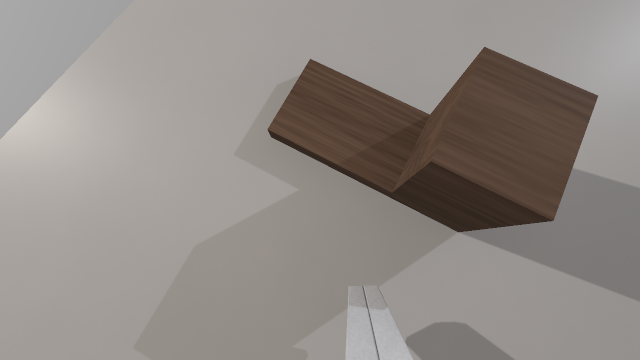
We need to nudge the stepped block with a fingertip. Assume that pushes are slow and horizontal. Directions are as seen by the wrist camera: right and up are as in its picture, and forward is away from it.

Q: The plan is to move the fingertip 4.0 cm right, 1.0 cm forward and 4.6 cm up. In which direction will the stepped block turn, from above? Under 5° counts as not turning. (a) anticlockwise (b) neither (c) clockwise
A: a
